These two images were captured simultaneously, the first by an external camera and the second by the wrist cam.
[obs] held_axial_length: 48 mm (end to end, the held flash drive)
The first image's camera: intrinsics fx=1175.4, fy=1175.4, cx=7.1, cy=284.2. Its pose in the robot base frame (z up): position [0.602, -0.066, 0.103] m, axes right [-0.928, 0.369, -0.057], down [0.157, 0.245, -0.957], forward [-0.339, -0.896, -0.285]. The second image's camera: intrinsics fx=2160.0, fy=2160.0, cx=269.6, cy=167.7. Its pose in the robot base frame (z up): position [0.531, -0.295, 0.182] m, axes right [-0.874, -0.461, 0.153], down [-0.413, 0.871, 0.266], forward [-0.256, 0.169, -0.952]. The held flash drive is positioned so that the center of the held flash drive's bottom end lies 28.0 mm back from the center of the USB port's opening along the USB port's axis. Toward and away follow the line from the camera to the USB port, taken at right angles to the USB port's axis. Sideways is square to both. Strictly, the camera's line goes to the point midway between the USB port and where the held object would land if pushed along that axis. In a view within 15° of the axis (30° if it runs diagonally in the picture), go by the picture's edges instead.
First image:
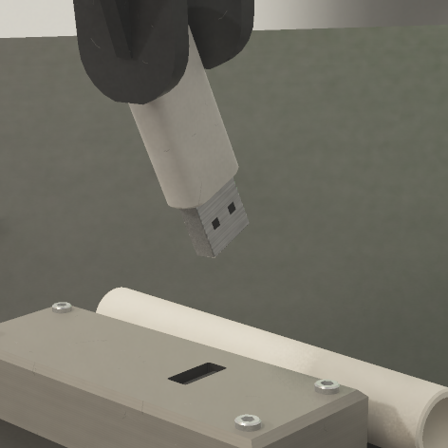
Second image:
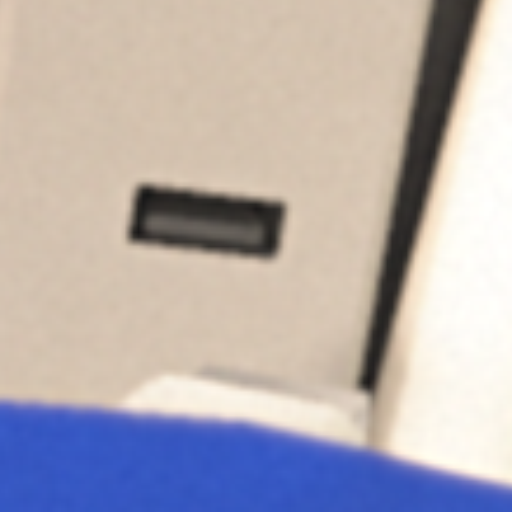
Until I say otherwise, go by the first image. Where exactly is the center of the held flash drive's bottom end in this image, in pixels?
(223, 240)
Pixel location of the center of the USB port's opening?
(197, 373)
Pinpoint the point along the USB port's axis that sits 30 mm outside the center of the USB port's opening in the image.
(195, 228)
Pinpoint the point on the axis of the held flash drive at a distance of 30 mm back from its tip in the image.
(172, 103)
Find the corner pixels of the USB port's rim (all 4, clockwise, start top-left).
(166, 378), (208, 361), (228, 367), (185, 385)
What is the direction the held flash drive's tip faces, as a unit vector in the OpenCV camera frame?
[0.39, 0.81, 0.44]
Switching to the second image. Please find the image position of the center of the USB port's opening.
(207, 222)
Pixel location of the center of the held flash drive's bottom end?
(283, 409)
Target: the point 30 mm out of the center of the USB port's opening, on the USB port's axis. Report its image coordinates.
(262, 350)
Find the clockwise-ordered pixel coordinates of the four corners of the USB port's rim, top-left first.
(135, 181), (289, 201), (278, 261), (125, 243)
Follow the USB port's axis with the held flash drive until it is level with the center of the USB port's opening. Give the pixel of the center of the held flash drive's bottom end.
(229, 282)
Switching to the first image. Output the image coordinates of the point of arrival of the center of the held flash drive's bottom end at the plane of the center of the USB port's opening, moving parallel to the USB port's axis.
(224, 375)
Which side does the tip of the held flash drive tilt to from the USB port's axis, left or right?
Right
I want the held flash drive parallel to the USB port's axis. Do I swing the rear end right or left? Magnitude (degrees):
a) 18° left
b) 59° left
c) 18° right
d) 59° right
c
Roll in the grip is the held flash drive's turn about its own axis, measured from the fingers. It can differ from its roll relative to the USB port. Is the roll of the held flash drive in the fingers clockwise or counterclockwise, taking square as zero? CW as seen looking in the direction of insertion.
Clockwise
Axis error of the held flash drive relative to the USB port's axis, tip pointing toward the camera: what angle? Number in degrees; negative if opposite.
-15
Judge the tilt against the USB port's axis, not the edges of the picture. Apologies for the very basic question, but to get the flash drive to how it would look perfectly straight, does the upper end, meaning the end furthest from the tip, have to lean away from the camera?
Yes
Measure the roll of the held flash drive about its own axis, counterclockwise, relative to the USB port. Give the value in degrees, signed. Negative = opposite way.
2
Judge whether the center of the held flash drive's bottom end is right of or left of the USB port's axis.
Right
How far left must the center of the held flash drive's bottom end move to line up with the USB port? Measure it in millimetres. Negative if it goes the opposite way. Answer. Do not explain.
5
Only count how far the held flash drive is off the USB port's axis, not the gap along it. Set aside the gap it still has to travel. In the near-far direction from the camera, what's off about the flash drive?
It's too near the camera.
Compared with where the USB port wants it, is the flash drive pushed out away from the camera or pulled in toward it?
Pulled in
